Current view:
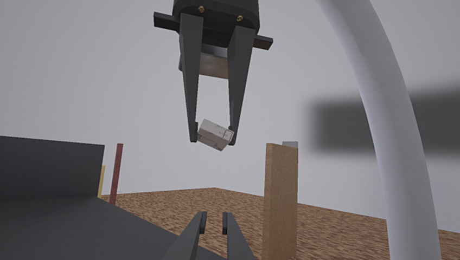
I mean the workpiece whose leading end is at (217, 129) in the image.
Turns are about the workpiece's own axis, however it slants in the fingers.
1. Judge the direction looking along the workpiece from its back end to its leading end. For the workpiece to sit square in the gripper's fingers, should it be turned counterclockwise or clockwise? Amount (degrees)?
Clockwise, 21°

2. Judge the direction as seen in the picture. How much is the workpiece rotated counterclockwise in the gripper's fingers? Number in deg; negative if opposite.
-21

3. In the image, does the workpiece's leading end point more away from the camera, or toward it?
Toward

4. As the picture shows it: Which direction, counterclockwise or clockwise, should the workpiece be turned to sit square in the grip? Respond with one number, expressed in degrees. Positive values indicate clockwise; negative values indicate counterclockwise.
-21
